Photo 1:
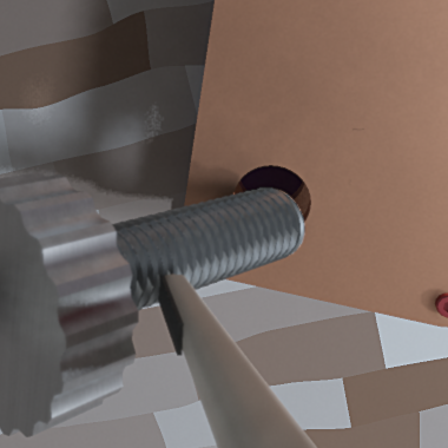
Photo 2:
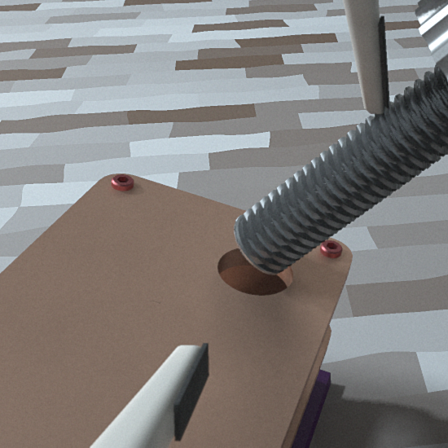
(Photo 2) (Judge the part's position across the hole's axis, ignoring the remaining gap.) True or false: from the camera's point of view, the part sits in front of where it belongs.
False
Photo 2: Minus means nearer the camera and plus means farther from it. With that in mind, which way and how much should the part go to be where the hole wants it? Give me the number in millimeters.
-3.6 mm
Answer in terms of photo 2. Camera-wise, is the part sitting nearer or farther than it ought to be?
farther
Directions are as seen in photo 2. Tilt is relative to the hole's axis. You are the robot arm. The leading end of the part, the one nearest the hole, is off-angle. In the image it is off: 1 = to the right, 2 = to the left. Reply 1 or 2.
2
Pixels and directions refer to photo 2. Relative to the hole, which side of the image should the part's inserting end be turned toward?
Right
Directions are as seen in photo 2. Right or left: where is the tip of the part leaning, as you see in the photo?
left
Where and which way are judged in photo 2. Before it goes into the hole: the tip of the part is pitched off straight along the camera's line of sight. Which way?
Away from the lens
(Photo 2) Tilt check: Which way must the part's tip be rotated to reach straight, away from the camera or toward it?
The tip must be rotated 5° toward the camera.
